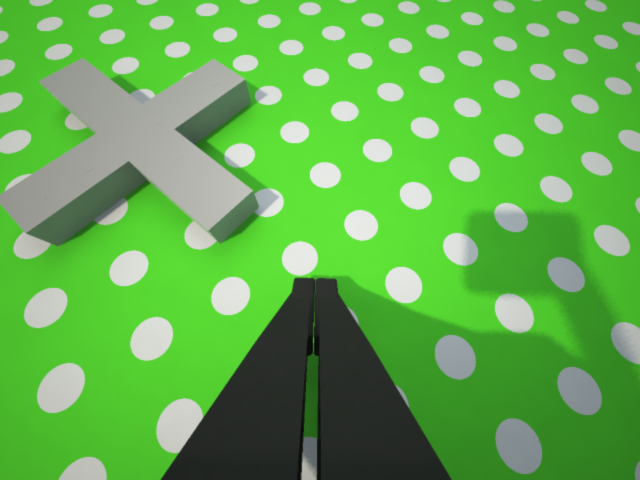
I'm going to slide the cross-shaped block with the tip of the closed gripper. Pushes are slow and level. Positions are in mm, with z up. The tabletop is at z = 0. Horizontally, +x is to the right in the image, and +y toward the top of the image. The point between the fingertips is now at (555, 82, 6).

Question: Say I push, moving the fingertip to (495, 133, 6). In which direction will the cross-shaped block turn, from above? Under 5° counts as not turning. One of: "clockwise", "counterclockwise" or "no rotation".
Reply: no rotation
